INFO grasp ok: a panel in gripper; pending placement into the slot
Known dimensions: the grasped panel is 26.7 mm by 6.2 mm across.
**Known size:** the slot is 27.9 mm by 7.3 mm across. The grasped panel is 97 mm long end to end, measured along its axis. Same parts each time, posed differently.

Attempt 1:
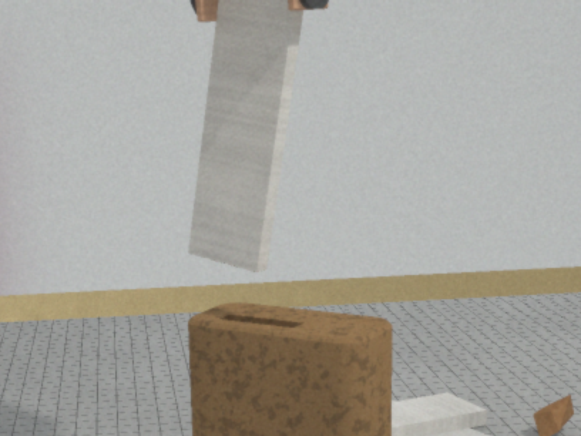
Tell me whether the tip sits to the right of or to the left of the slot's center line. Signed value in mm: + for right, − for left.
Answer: -10.4
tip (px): [226, 261]
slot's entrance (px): [260, 320]
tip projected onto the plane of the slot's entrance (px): [228, 315]
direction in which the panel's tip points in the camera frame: [-0.12, 0.95, 0.30]

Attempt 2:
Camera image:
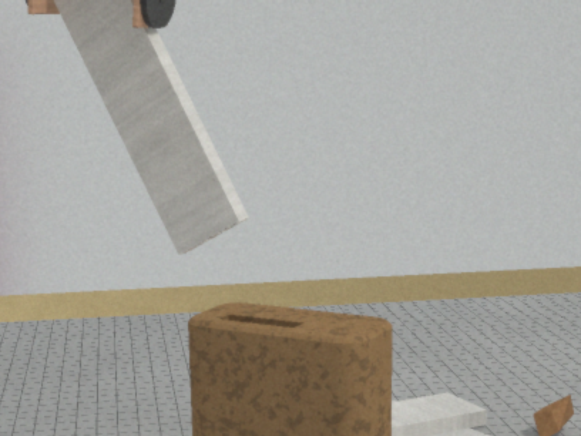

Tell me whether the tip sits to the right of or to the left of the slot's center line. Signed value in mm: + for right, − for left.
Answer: -14.4
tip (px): [213, 237]
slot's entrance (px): [260, 320]
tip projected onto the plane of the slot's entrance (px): [216, 316]
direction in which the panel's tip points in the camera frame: [0.44, 0.90, 0.00]

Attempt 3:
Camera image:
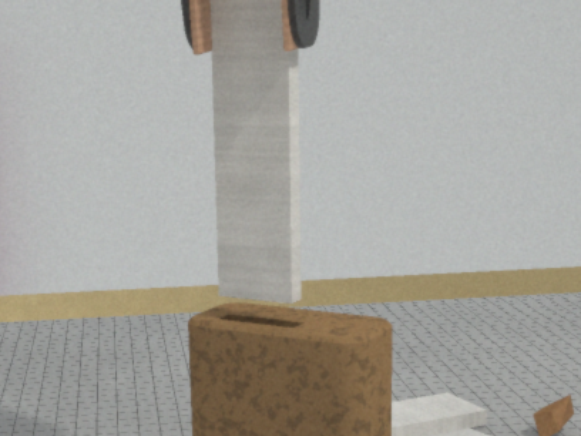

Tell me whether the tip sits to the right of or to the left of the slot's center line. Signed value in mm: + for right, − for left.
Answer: -0.2
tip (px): [259, 298]
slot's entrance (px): [260, 320]
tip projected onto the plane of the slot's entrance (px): [259, 320]
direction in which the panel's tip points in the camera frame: [0.03, 0.97, 0.26]

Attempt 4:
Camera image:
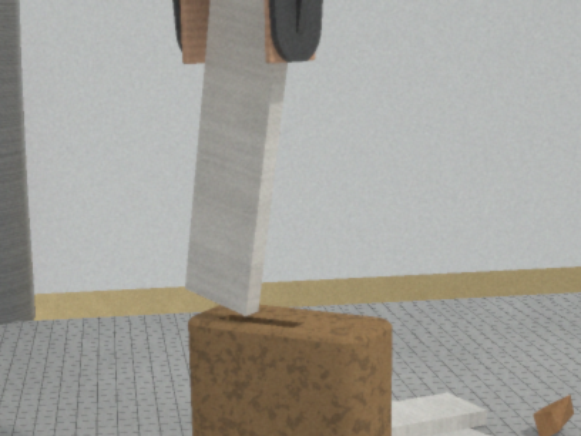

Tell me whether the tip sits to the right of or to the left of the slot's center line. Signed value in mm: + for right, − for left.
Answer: -12.6
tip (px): [221, 300]
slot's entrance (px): [260, 320]
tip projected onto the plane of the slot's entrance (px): [221, 317]
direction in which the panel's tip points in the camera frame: [-0.08, 0.90, 0.43]

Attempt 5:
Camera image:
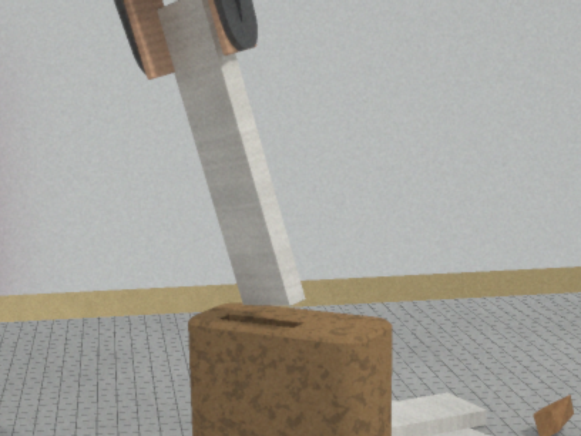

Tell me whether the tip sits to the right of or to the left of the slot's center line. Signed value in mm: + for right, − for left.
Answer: 4.3
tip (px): [273, 302]
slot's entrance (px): [260, 320]
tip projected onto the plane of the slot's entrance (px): [273, 322]
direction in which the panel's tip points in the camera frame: [0.29, 0.93, 0.21]

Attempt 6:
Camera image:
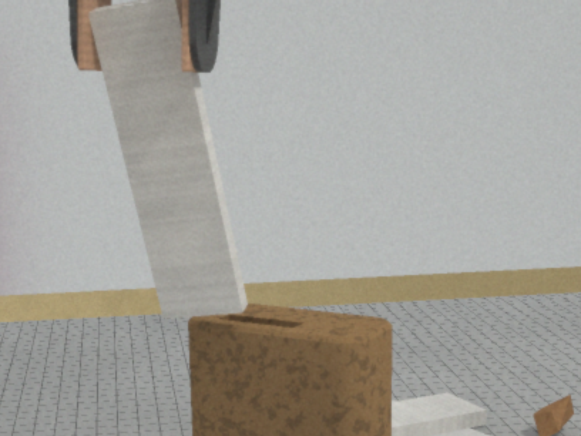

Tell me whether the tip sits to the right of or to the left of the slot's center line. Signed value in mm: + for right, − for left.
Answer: -17.5
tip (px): [205, 311]
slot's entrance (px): [260, 320]
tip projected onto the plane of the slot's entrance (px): [205, 326]
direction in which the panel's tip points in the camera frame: [0.21, 0.90, 0.39]

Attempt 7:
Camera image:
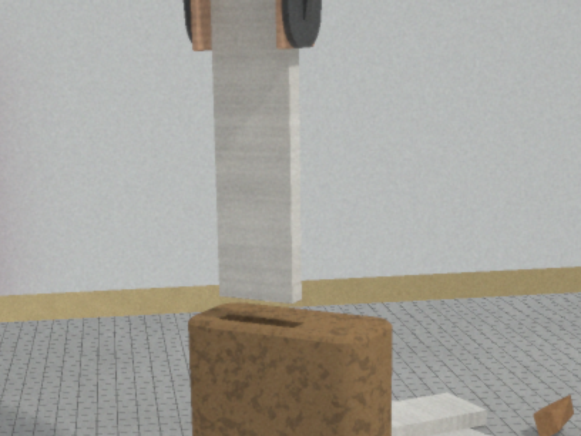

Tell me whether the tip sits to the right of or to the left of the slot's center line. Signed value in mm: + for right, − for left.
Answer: 0.0
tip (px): [260, 298]
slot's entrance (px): [260, 320]
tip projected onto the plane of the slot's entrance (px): [260, 320]
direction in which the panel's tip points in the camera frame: [0.04, 0.97, 0.26]

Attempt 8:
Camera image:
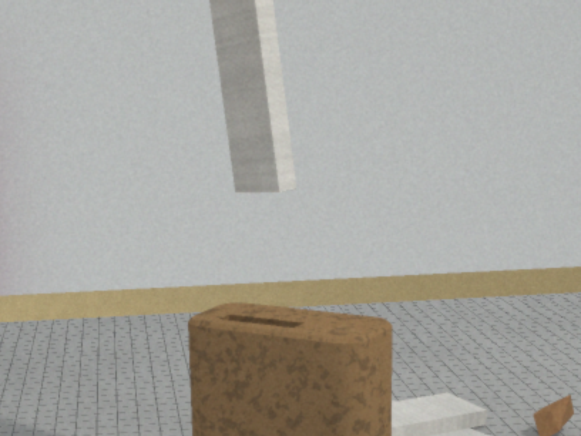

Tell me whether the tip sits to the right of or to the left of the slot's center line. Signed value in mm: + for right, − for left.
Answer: 2.3
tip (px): [265, 191]
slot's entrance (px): [260, 320]
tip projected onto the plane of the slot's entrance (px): [267, 320]
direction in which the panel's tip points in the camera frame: [0.14, 0.97, 0.19]
